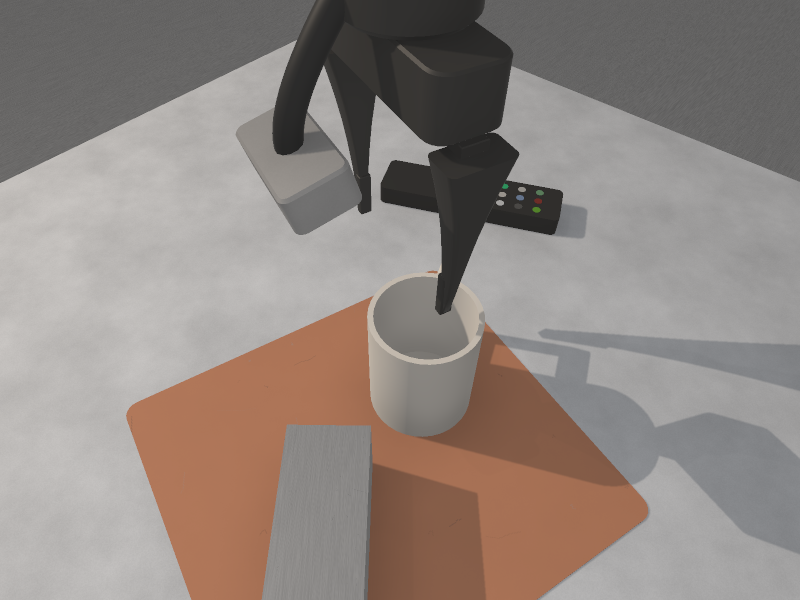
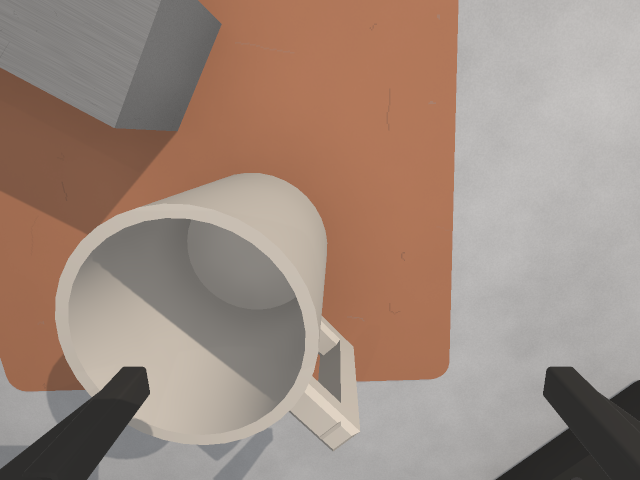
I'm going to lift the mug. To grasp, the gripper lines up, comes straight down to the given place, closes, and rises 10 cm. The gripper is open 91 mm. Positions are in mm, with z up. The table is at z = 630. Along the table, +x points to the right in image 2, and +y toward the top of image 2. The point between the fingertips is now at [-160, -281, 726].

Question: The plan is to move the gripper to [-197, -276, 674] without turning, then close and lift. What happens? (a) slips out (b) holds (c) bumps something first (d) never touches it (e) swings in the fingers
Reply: b

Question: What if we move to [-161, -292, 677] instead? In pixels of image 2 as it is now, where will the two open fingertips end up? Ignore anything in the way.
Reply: [214, 324] and [463, 323]
